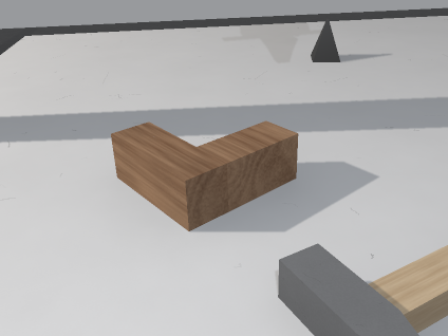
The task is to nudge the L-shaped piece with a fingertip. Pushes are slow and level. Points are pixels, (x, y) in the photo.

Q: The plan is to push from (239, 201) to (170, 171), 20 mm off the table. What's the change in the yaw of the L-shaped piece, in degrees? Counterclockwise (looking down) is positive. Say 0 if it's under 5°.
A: -34
